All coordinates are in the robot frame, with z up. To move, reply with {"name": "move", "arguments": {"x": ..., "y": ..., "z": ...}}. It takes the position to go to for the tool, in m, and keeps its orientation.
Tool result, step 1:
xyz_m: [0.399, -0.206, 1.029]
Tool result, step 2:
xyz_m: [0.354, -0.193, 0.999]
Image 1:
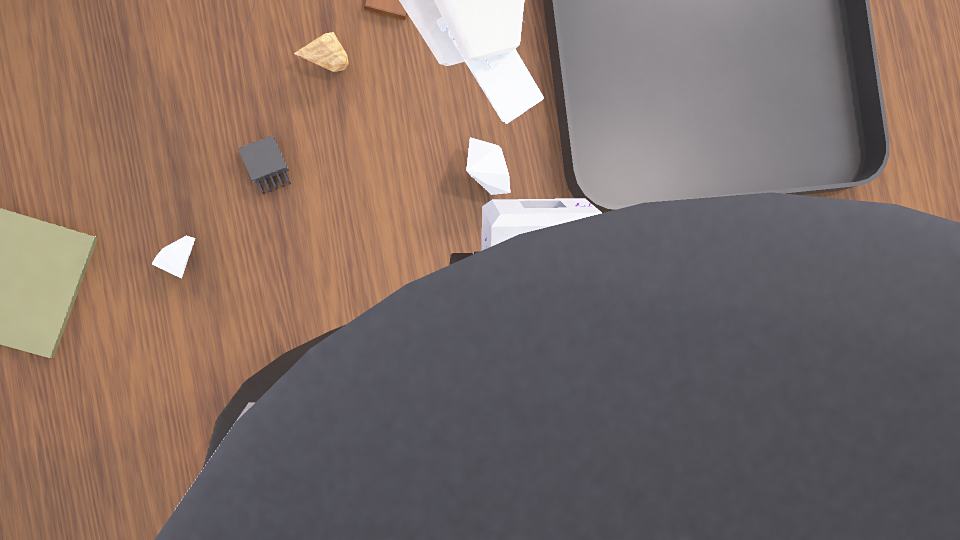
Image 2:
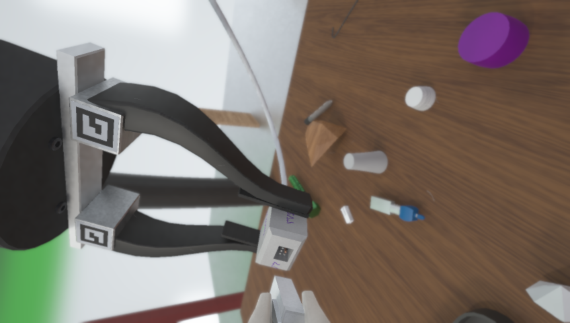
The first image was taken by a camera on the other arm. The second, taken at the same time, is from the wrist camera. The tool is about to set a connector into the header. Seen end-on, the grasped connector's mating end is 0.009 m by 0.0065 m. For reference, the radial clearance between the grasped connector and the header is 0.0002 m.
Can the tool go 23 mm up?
{"name": "move", "arguments": {"x": 0.354, "y": -0.193, "z": 1.022}}
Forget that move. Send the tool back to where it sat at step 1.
{"name": "move", "arguments": {"x": 0.399, "y": -0.206, "z": 1.029}}
